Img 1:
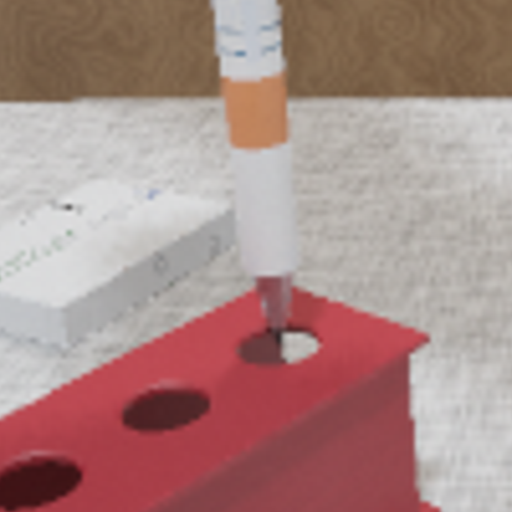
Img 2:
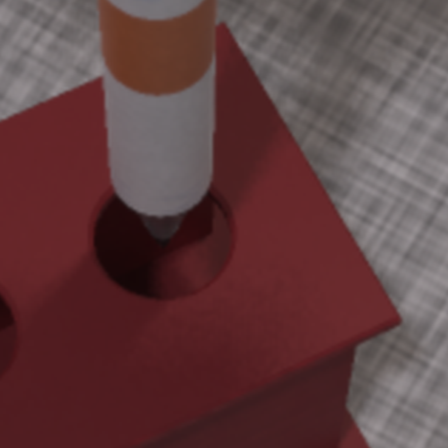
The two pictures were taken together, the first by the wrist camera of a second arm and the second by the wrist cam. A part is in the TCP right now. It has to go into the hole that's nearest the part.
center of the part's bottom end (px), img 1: (280, 345)
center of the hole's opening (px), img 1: (277, 343)
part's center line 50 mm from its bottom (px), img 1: (251, 61)
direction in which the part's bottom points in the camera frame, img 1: [0.04, 0.92, 0.38]
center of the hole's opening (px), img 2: (162, 233)
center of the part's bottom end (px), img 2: (163, 243)
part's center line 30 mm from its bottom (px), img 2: (159, 89)
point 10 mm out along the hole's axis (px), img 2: (160, 183)
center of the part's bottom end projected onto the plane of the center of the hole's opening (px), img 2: (163, 244)
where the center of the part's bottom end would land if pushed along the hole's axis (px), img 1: (280, 345)
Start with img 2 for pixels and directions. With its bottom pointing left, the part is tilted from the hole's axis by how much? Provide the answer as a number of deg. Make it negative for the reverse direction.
0.0
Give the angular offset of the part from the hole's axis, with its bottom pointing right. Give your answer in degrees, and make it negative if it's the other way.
0.0
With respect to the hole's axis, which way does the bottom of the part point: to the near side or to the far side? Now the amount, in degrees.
far side, 2.0 deg
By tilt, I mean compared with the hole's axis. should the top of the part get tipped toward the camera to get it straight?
no
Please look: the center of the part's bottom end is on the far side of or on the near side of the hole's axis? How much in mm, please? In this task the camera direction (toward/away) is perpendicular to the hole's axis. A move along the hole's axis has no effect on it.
near side, 1.2 mm
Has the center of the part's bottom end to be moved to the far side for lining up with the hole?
yes
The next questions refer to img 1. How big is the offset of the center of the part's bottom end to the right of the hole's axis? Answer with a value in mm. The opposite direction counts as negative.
0.4
